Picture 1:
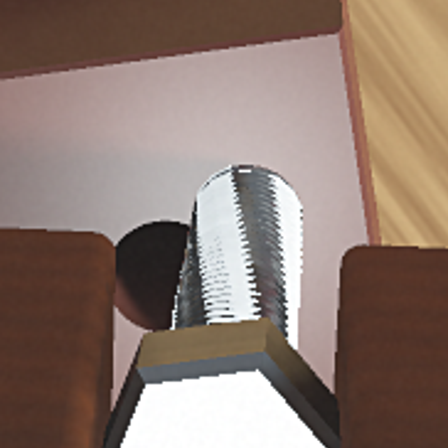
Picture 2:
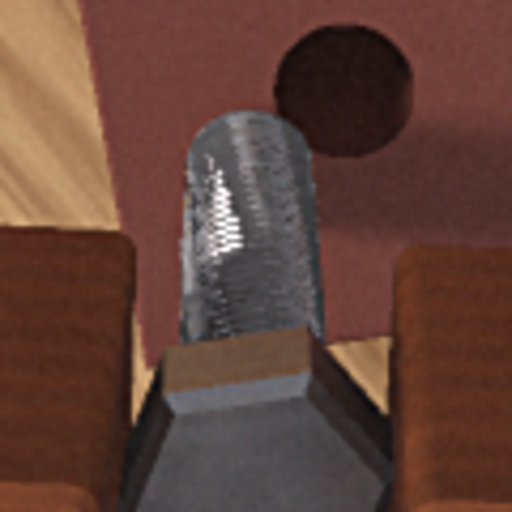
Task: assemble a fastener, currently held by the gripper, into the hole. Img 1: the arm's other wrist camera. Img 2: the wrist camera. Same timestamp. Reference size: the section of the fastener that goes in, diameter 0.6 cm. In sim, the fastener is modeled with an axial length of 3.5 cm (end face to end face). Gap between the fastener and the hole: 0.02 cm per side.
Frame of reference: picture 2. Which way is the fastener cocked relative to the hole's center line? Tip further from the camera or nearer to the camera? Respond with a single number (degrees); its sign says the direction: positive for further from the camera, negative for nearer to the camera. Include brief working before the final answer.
Tip at [248, 167]
30 mm back along its center line: [256, 450]
If it were straight, that would be at [233, 426]
The difference has a component of 23.1 px further from the camera
At about 24.26 px/mm, that's 23.1 / 24.26 = 1.0 mm
Its rear end leans asin(1.0 / 30) = 2° that way, so its tip points nearer to the camera
=> -2
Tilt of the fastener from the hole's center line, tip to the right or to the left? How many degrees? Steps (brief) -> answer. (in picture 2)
Tip at [248, 167]
30 mm back along its center line: [256, 450]
If it were straight, that would be at [233, 426]
The difference has a component of 23.0 px to the right
At about 26.53 px/mm, that's 23.0 / 26.53 = 0.9 mm
Its rear end leans asin(0.9 / 30) = 2° that way, so its tip points to the left
=> 2° left
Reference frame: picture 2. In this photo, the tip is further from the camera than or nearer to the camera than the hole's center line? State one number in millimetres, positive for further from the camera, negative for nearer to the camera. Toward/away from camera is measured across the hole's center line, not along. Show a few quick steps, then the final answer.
Picture 2: tip at [248, 167], hole at [344, 91]
Picture 1: tip at [248, 216], hole at [166, 277]
Let g be the gap along the axis, d the offset away from picture 2's camera, and s the offset to the right in picture 2
s ≈ -4.3 mm
In picture 2 it looks 3.4 mm out along the axis: 0.3 g + 0.95 d + 0.04 s = 3.4
In picture 1 it looks -3.6 mm out along the axis: 0.36 g - 0.93 d + 0.08 s = -3.6
Solving: g = 0.4 mm, d = 3.6 mm
=> 3.6
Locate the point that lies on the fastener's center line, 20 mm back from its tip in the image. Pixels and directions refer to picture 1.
[232, 347]
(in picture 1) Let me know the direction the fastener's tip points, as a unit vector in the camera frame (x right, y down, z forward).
[-0.02, -0.37, 0.93]
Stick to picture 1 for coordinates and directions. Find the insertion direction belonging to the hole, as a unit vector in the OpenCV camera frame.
[-0.04, -0.40, 0.91]
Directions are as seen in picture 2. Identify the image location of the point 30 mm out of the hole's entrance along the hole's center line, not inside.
[349, 336]
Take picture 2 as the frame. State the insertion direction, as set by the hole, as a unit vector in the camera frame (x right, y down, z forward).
[-0.04, -0.41, 0.91]
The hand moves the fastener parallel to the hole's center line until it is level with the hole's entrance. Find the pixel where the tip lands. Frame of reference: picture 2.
[249, 165]
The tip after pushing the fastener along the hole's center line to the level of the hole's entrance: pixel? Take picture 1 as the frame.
[248, 214]
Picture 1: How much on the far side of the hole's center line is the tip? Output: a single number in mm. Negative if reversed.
-3.8
